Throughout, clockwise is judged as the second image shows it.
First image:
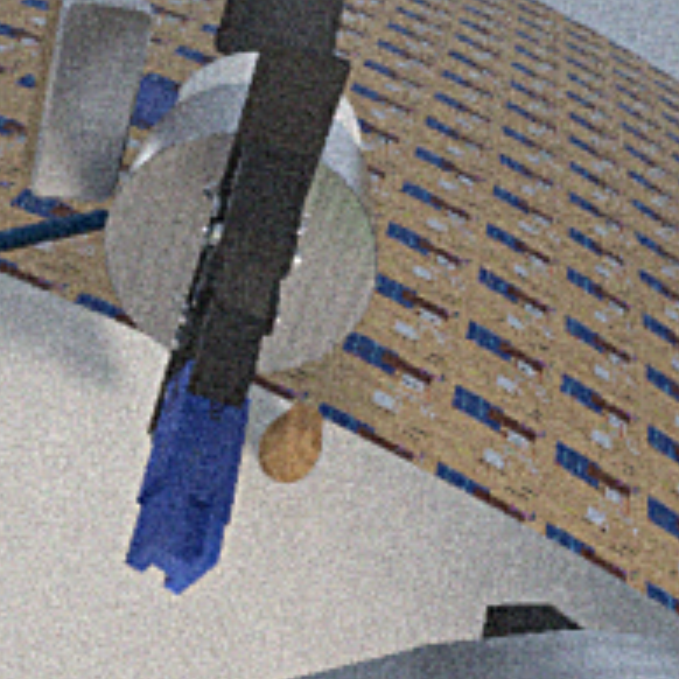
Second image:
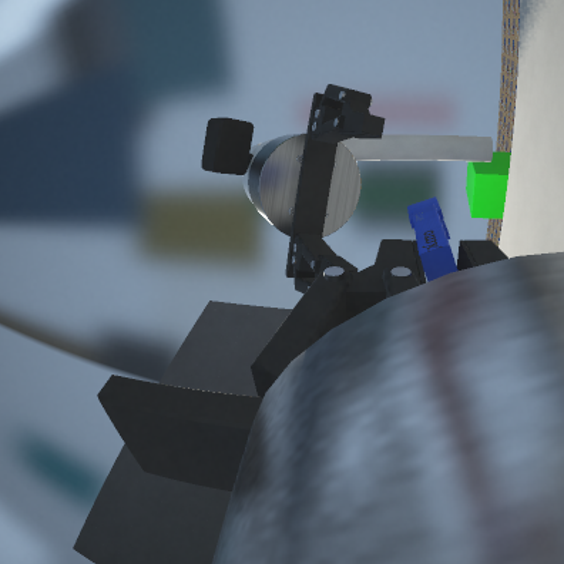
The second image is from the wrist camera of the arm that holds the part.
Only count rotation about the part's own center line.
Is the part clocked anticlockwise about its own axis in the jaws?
Yes
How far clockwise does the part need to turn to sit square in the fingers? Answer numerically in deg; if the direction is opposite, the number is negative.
21
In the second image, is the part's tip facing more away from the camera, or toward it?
Away
